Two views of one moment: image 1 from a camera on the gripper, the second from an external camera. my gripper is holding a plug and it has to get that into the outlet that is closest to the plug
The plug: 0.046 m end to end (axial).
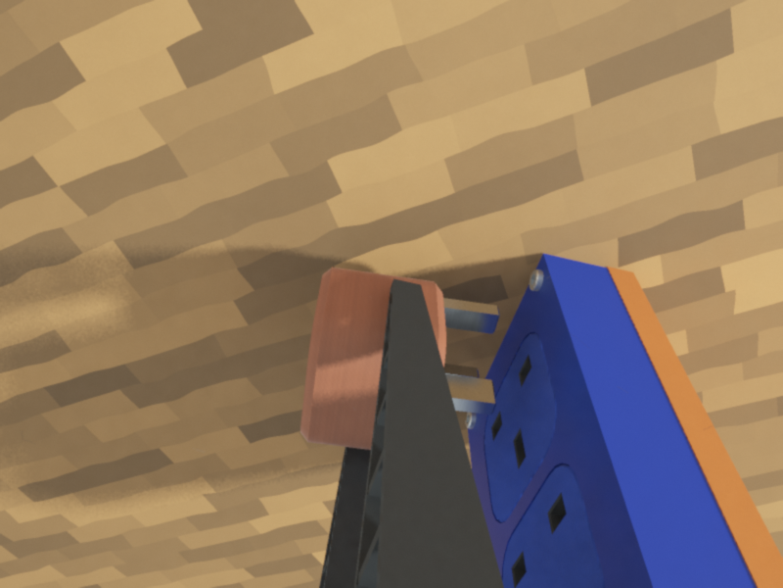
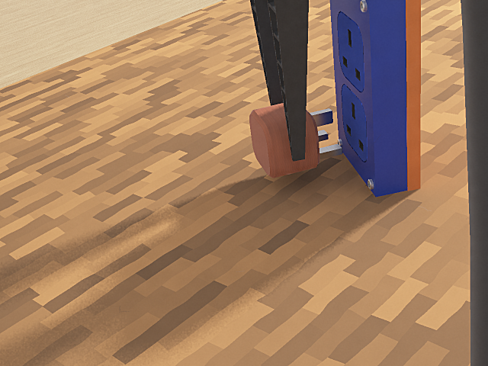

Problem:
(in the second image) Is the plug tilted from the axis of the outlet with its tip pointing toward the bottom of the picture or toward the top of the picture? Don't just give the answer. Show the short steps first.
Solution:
Tip at (332, 127)
30 mm back along its center line: (284, 138)
If it were straight, that would be at (283, 136)
The difference has a component of 1.9 px toward the bottom of the picture
At about 1.71 px/mm, that's 1.9 / 1.71 = 1.1 mm
Its back end leans asin(1.1 / 30) = 2° that way, so its tip points toward the top of the picture
Answer: Up

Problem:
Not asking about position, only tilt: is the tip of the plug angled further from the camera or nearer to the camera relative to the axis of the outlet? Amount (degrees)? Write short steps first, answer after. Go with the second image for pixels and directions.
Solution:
If it were straight, the plug would be seen about 76° from end-on
It's seen about 71° from end-on
Its back end leans 76 - 71 = 5° nearer to the camera, so its tip points further from the camera
Answer: 5° further

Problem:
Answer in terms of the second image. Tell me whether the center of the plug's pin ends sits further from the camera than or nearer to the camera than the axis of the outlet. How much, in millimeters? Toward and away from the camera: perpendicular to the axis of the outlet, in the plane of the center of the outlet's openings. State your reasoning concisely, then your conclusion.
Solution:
The second image: tip at (332, 127), outlet at (354, 122)
The first image: tip at (490, 376), outlet at (515, 425)
Let g be the gap along the axis, d the offset away from the second image's camera, and s the offset downward in the second image
s ≈ 0.0 mm
In the second image it looks 12.8 mm out along the axis: 0.96 g + 0.27 d = 12.8
In the first image it looks -11.0 mm across the axis (down is positive): -0.95 d - 0.32 s = -11.0
Solving: g = 10.1 mm, d = 11.6 mm
Answer: 11.6 mm further
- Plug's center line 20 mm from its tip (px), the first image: (413, 366)
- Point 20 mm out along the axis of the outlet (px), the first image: (441, 411)
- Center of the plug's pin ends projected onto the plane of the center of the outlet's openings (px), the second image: (348, 123)
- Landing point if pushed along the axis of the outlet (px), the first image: (526, 383)

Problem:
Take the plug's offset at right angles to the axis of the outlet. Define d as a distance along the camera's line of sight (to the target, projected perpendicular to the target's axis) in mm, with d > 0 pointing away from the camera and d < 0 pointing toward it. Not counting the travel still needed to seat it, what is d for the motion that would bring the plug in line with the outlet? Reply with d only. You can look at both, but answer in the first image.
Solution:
3.4

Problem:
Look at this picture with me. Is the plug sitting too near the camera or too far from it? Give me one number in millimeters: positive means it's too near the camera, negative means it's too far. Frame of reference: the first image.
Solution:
+3.4 mm
